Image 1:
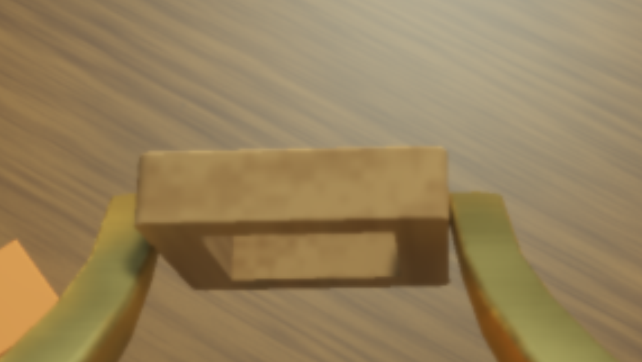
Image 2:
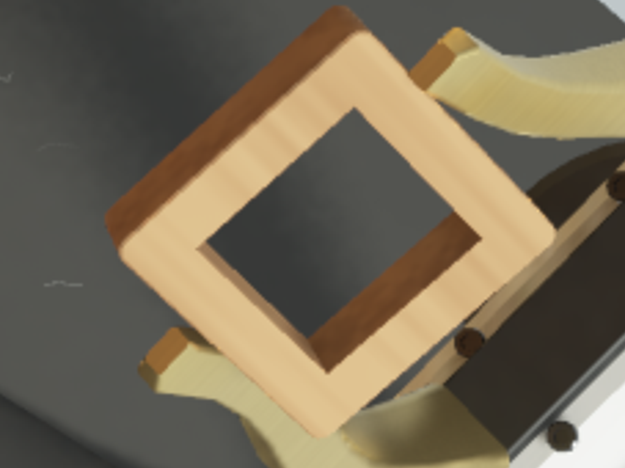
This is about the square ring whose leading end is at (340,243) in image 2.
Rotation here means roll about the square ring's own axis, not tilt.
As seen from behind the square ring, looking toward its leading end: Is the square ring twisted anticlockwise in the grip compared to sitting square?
yes

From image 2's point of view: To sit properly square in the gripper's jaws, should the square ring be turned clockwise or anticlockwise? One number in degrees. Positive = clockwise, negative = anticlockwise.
-6

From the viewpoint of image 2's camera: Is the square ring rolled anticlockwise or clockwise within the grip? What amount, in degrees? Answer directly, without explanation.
clockwise, 6 degrees
